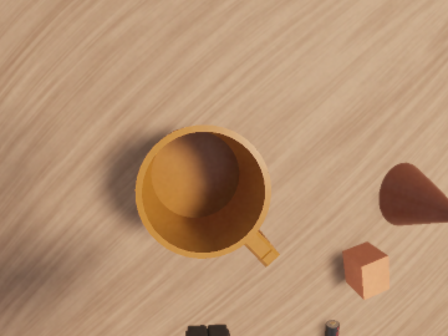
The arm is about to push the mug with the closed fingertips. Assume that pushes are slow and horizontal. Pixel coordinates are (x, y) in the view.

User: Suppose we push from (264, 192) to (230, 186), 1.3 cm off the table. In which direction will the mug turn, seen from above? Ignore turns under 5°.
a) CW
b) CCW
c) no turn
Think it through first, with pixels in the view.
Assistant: In the view, it goes mostly left.
The center of mass is at (205, 187). Projected to the push's height, it's at (202, 182).
The push's line passes through the center of mass.
Pushing left, through the center of mass, slides it with almost no turn.
Answer: c
